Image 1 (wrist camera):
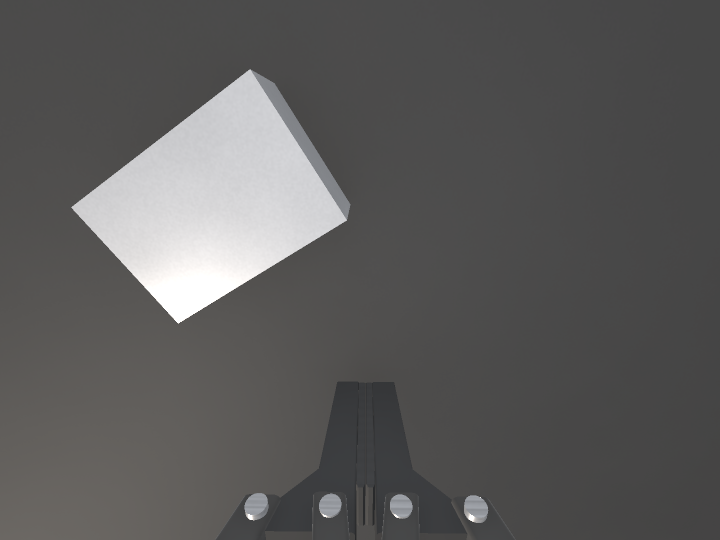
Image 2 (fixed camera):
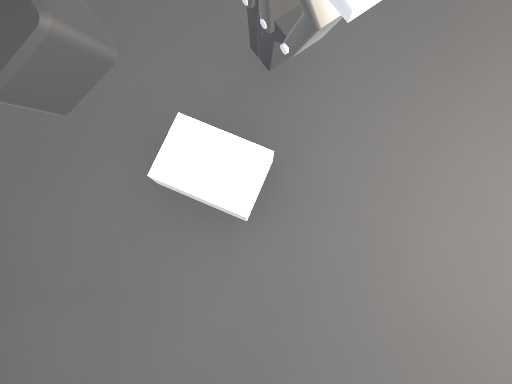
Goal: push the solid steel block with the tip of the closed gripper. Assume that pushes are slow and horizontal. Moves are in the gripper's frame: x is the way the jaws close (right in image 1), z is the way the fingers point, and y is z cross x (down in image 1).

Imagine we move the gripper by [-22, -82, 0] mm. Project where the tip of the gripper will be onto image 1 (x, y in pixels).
[272, 124]

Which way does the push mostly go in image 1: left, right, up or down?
up

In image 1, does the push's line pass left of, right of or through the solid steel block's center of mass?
Right of it

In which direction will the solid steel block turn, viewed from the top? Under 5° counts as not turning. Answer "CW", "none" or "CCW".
CCW
